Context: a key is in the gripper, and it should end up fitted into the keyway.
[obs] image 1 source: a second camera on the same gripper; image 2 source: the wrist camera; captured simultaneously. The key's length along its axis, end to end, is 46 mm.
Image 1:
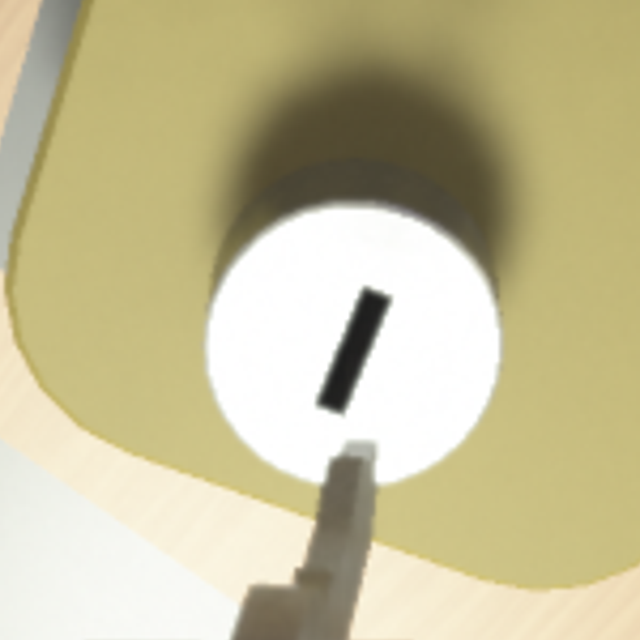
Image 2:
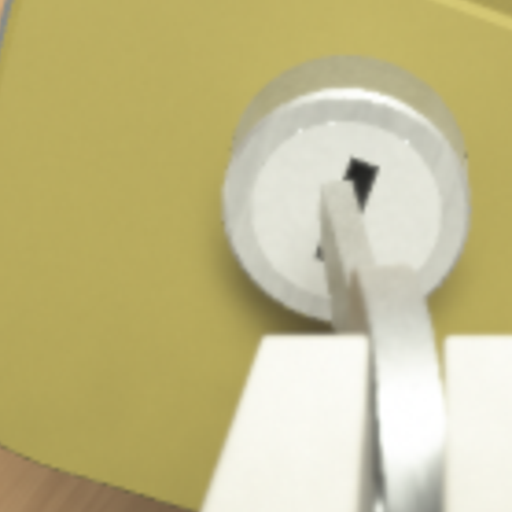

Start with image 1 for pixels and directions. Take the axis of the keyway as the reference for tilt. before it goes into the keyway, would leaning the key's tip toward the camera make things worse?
yes

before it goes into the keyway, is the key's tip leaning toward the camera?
yes

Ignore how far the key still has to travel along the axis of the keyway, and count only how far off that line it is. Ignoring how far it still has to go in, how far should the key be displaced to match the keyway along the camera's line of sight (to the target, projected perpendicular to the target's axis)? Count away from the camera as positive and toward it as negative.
-3 mm

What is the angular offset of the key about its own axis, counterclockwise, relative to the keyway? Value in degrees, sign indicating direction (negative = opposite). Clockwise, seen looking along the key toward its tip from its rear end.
20.9

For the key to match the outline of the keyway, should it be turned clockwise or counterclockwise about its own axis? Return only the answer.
clockwise
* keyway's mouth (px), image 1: (353, 352)
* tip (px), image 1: (361, 456)
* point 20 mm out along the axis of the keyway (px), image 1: (352, 490)
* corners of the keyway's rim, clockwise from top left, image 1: (361, 282), (396, 295), (344, 419), (310, 406)
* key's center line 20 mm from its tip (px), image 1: (316, 627)
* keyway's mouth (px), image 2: (346, 213)
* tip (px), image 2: (334, 224)
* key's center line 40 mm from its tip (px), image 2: (402, 484)
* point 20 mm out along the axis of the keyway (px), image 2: (339, 328)
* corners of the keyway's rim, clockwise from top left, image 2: (350, 156), (380, 166), (342, 267), (313, 258)
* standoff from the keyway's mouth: 9 mm
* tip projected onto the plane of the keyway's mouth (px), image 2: (337, 176)
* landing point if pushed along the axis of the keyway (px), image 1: (361, 396)
